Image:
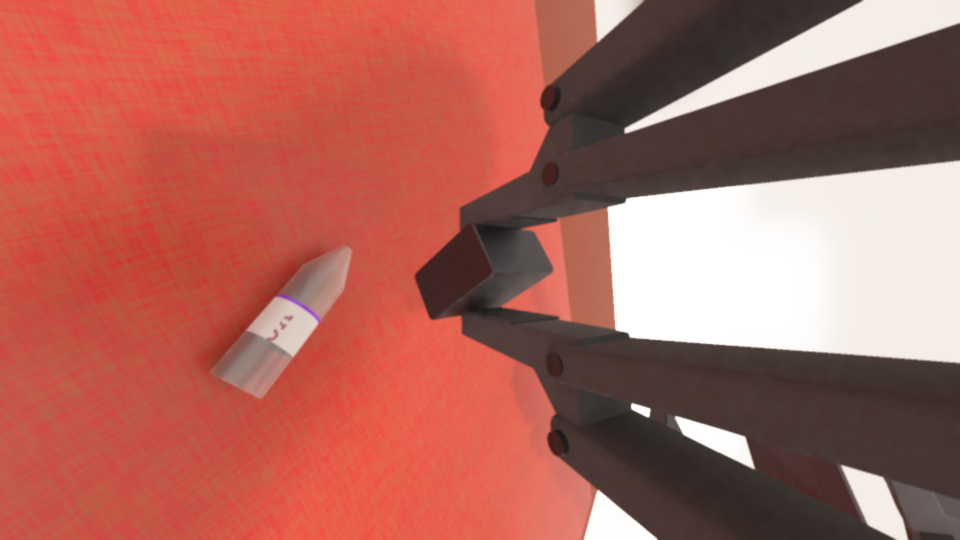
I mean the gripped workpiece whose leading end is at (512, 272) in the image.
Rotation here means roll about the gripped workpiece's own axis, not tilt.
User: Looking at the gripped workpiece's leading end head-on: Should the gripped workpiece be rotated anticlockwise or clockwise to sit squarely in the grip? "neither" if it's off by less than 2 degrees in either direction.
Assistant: Anticlockwise
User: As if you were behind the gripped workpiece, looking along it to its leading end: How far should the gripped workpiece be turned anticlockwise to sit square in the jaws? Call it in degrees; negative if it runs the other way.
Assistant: -29
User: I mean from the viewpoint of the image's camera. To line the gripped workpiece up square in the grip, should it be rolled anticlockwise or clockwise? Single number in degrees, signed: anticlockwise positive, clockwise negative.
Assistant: -29
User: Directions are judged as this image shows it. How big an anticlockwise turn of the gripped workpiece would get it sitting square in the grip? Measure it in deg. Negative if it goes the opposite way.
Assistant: -29
